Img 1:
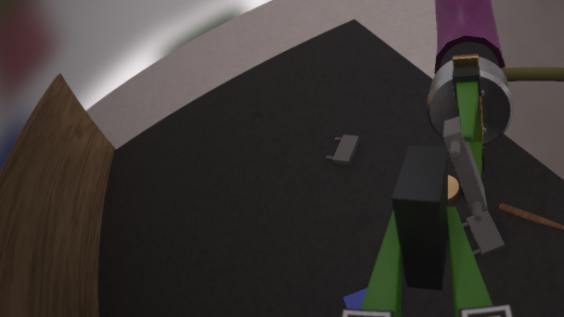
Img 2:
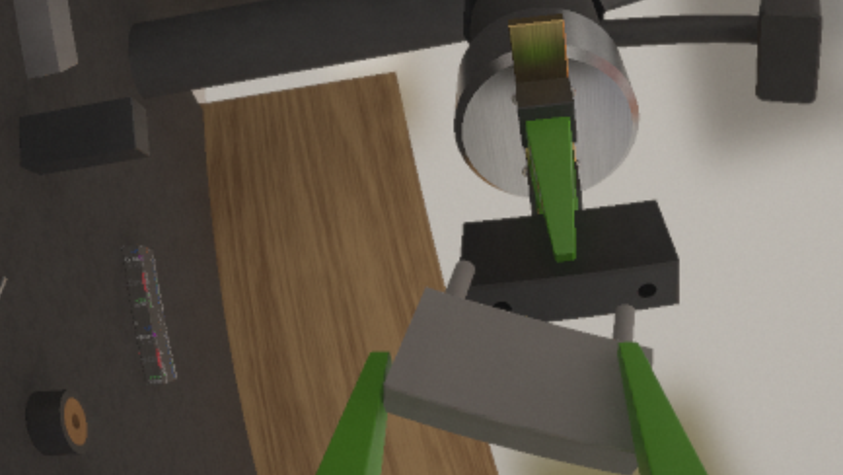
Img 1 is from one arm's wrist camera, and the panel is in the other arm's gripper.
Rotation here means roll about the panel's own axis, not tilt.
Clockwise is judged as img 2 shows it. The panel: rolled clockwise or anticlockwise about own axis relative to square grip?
clockwise

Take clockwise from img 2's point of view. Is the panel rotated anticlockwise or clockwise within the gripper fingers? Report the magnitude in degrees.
13° clockwise

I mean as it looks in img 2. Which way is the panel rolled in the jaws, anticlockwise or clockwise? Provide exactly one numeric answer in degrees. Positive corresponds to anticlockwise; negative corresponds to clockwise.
-13

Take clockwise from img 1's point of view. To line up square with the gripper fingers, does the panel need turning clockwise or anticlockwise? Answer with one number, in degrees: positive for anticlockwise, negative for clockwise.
-13
